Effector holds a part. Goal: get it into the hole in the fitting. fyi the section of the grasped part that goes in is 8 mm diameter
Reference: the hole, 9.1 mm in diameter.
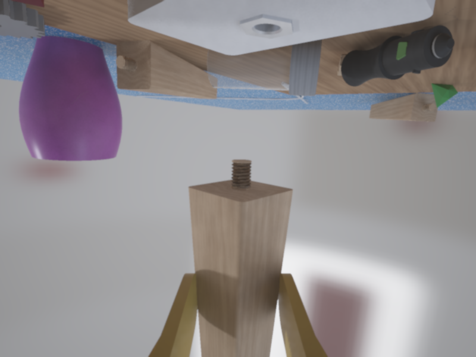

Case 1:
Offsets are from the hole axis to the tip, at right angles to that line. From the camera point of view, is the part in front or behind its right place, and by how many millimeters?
Behind, 2.3 mm
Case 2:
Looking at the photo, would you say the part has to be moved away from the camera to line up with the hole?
No
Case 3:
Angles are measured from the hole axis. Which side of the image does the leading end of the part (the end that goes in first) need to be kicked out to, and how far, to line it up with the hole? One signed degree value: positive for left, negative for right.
-2.1°
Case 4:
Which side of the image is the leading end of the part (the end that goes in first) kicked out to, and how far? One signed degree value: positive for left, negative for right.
2.1°
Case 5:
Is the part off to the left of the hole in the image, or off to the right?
It's off to the left.
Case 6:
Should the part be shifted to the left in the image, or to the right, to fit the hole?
It should be shifted to the right.
